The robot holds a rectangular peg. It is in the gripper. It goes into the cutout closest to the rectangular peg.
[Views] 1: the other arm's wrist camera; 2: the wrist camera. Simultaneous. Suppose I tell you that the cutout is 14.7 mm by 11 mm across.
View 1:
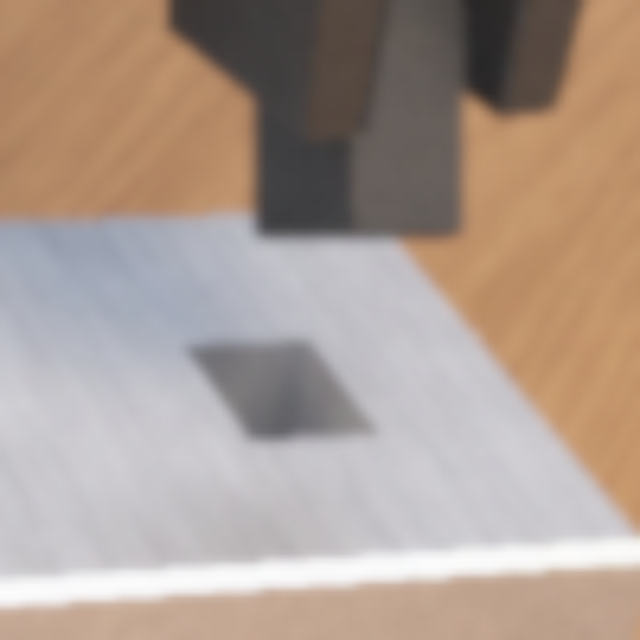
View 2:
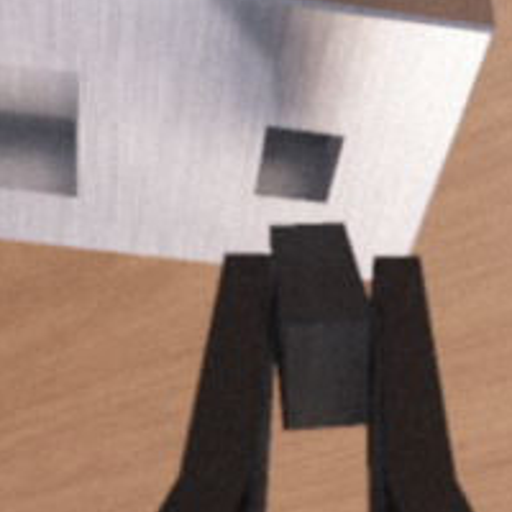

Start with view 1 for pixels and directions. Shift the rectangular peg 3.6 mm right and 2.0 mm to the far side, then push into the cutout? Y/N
No. That move goes the wrong way. Tilt the rectangular peg's tail end 12° right and 27° to the near side, pivoting on its tip. Roll it 9° clockwise, as seen from its tail end. Move the rectangular peg 3.6 mm left and 2.0 mm to the far side. Then guide it straight in.

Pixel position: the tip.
(357, 239)

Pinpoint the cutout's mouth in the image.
(280, 389)

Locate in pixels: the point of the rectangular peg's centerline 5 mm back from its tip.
(357, 173)

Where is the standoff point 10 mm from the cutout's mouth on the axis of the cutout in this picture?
(302, 277)

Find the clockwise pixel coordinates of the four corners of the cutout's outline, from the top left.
(181, 345), (309, 339), (381, 435), (249, 442)

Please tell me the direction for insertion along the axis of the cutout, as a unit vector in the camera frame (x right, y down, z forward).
[-0.15, 0.88, 0.44]

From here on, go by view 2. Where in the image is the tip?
(307, 268)

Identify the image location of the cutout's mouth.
(298, 166)

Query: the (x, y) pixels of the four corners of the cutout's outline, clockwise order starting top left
(266, 125), (346, 135), (327, 204), (252, 195)

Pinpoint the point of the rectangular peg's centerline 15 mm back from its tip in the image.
(317, 321)

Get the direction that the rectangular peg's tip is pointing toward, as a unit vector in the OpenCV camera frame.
[-0.11, -0.26, 0.96]

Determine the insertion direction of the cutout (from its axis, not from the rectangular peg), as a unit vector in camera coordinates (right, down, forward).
[0.00, -0.69, 0.72]

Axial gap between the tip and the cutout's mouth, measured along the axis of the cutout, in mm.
15.1 mm

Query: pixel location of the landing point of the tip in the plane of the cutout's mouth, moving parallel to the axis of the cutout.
(309, 184)

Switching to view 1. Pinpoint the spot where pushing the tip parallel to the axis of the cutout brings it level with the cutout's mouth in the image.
(323, 411)

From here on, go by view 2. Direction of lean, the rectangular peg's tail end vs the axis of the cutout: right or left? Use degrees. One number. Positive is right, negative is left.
5
